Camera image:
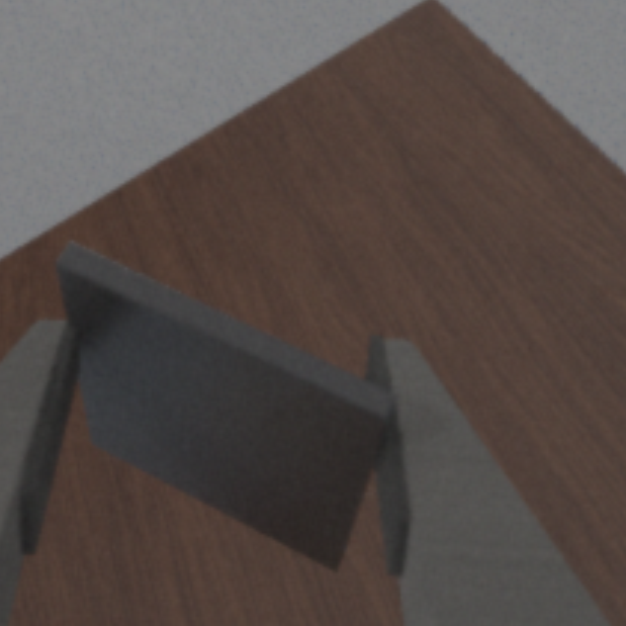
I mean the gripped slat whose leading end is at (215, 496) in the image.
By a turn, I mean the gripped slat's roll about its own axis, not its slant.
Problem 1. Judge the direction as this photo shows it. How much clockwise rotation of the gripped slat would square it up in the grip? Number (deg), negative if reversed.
-24
